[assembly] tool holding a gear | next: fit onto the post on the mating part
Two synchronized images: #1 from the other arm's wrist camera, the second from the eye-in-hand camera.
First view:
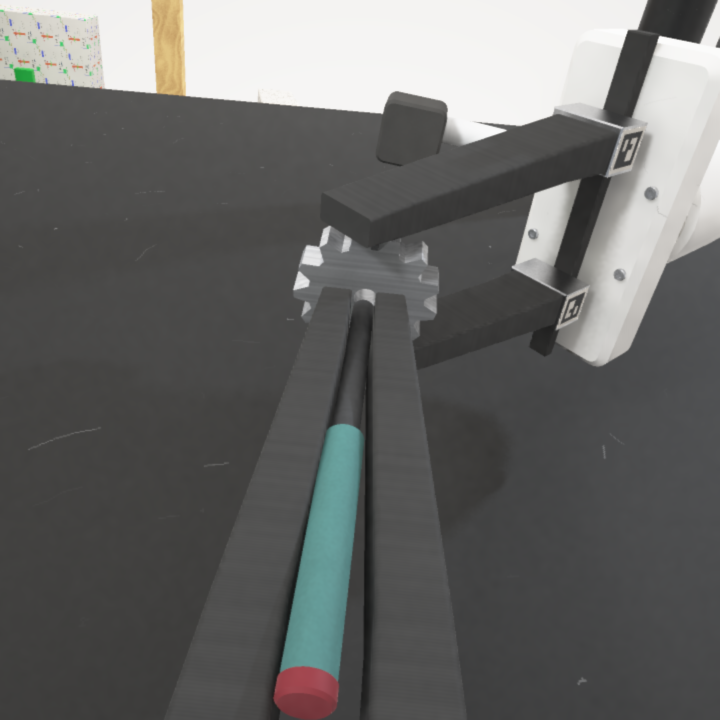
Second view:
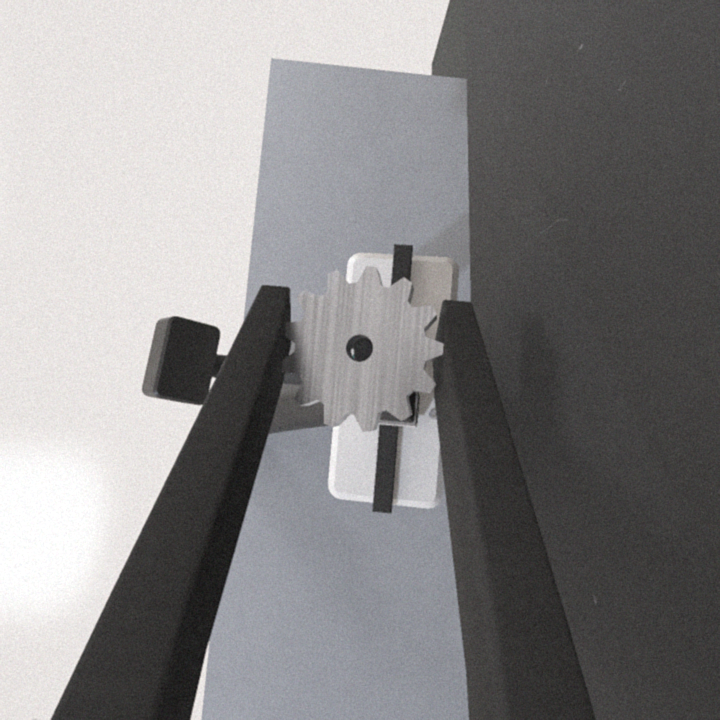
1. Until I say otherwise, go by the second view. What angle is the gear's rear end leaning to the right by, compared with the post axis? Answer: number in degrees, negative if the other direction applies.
-9
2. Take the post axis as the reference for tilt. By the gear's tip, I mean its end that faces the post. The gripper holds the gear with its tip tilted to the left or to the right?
The tip is tilted to the right.
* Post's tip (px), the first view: [363, 309]
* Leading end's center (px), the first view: [365, 298]
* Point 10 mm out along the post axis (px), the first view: [366, 291]
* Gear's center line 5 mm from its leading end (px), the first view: [367, 288]
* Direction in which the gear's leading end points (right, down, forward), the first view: [-0.09, 0.70, -0.71]
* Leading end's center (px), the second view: [364, 351]
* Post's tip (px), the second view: [364, 351]
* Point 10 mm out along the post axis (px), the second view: [364, 349]
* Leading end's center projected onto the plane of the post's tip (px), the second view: [364, 352]
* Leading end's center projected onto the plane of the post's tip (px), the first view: [364, 309]
